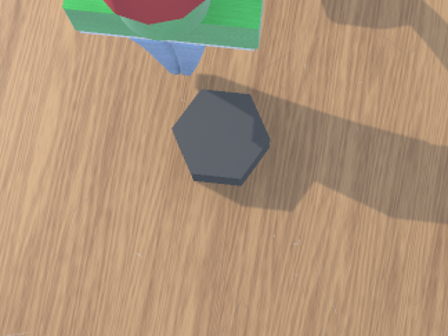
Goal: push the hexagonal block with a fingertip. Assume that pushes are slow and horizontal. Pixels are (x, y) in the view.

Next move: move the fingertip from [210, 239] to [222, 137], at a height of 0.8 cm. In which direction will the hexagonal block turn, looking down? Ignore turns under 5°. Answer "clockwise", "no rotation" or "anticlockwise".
no rotation
